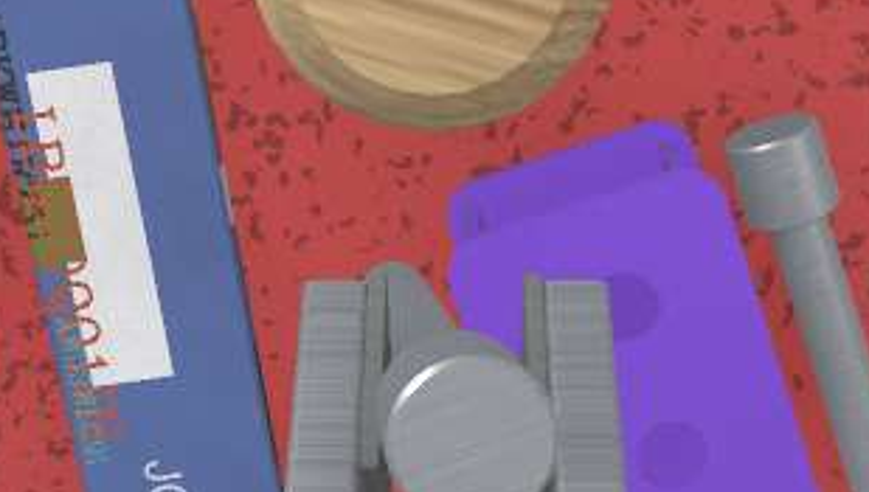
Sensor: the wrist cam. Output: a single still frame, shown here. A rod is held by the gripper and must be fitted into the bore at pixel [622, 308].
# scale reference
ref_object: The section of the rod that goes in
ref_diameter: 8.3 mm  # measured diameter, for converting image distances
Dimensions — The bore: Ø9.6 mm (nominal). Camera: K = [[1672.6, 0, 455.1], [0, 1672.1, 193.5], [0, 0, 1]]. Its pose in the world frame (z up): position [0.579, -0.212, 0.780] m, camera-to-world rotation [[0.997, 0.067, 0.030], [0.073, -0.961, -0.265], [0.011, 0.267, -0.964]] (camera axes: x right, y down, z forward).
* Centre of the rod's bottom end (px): (393, 294)
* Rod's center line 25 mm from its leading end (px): (410, 327)
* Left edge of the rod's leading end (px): (359, 299)
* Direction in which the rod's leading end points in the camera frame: [-0.11, -0.08, 0.99]
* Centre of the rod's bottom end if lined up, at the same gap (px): (629, 329)
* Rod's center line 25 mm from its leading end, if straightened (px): (387, 369)
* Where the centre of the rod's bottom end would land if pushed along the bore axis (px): (394, 274)
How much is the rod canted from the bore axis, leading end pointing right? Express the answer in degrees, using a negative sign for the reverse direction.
-7
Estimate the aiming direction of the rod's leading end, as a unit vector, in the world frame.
[-0.09, -0.19, -0.98]
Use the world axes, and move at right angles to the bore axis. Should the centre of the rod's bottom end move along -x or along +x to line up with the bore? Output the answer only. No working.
+x
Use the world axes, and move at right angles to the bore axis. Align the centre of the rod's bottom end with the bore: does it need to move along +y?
No
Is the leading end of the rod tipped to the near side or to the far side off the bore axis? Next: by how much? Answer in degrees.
Far side, 10°
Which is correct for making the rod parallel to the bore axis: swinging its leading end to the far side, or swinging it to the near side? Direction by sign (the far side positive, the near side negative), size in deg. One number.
-10
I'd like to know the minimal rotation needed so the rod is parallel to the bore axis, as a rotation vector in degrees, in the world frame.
[11, -5, 0]
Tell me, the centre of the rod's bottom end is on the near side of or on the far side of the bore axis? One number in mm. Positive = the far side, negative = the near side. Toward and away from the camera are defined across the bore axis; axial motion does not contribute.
-8.4
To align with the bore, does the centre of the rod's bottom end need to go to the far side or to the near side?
Far side
